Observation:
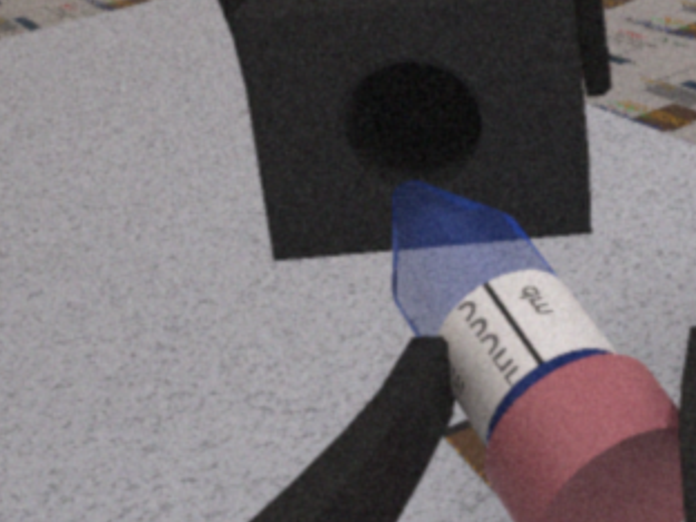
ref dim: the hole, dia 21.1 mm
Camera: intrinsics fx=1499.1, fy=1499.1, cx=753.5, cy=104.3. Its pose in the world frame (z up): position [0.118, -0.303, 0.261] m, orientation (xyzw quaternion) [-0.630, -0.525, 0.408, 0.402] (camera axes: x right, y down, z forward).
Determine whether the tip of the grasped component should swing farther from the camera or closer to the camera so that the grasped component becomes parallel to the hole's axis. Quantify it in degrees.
9° farther
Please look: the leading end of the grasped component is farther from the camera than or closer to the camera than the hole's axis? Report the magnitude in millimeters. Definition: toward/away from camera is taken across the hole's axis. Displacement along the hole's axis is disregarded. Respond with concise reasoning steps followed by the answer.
Tip at (408, 194), hole at (412, 129)
Gap along the axis ≈ 12.9 mm
Pushed straight in, it lands at (417, 163)
Its miss has a component of 31.7 px farther from the camera
Scale that way ≈ 6.03 px/mm
Offset = 31.7 / 6.03 = 5.3 mm
Answer: 5.3 mm farther
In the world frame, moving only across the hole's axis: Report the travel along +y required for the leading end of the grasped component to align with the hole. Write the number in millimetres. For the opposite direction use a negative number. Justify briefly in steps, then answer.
Move right ≈ -2.1 mm, along [0.01, 0.91, -0.41]
Move farther from the camera ≈ -5.3 mm, along [0.02, -0.41, -0.91]
y: -2.1 × 0.91 + -5.3 × -0.41 = 0.3 mm
Answer: 0.3
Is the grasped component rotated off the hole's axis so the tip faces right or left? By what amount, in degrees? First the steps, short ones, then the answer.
Tip at (408, 194)
50 mm back along its center line: (565, 418)
If it were straight, that would be at (364, 353)
The difference has a component of 216.8 px right
At about 8.27 px/mm, that's 216.8 / 8.27 = 26.2 mm
Its tail end leans asin(26.2 / 50) = 32° that way, so its tip points left
Answer: 32° left
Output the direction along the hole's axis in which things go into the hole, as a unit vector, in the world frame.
[-1.00, 0.00, -0.02]
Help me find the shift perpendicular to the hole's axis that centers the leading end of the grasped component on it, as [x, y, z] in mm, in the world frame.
[-0.1, 0.3, 5.6]
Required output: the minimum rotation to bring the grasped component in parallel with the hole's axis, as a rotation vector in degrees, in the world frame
[0, -20, -26]
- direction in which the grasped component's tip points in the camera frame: [-0.55, -0.53, 0.65]
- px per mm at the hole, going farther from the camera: 6.1
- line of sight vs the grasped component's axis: 44°
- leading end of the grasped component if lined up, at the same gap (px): (404, 158)
